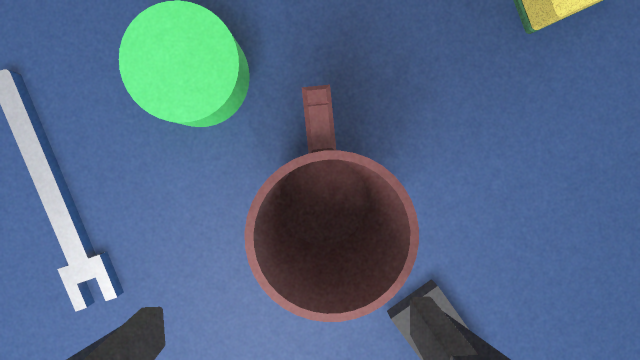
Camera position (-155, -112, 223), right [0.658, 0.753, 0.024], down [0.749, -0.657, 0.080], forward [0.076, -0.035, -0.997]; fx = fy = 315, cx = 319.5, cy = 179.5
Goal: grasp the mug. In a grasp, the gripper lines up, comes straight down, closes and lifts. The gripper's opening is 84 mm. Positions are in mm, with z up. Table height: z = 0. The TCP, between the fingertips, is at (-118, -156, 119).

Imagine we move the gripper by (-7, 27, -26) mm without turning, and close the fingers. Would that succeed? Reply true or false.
true

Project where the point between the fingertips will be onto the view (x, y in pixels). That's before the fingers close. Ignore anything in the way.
(329, 236)
